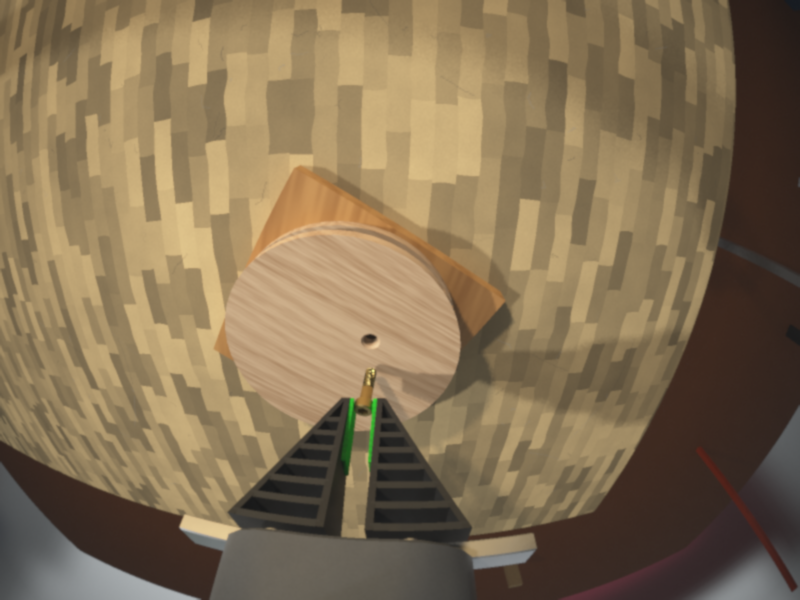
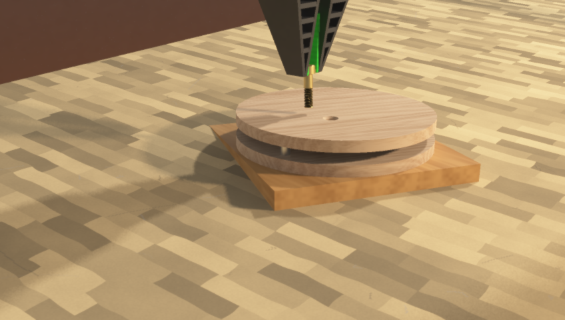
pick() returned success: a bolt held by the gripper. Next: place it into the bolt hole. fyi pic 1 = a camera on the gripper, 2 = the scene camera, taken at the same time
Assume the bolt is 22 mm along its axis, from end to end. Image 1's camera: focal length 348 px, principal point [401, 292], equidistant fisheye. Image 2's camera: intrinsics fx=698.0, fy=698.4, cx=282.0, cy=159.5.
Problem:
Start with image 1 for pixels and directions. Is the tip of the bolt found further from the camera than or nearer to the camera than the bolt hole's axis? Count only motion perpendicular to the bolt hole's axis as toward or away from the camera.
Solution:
further
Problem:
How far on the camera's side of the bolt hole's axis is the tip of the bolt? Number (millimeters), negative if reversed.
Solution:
-13.6
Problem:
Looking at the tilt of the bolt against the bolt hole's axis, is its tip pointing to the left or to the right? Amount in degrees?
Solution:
4° right
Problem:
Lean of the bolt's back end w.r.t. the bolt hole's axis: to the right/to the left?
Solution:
left
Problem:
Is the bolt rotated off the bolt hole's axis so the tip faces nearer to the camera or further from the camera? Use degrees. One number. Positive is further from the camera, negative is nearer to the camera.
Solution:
-7
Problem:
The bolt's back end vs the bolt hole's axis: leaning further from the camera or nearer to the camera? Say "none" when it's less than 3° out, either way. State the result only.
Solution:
further
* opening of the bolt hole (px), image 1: [370, 341]
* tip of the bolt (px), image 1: [371, 371]
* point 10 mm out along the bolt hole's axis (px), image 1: [368, 355]
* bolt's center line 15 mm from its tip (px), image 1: [365, 397]
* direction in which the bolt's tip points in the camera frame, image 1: [0.09, -0.56, 0.83]
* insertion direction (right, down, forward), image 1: [0.00, -0.46, 0.89]
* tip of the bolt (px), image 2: [308, 107]
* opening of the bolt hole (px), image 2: [330, 118]
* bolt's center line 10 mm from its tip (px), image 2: [308, 88]
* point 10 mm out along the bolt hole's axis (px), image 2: [331, 99]
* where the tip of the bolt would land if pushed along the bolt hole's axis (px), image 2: [308, 113]
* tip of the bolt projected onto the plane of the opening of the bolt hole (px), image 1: [371, 366]
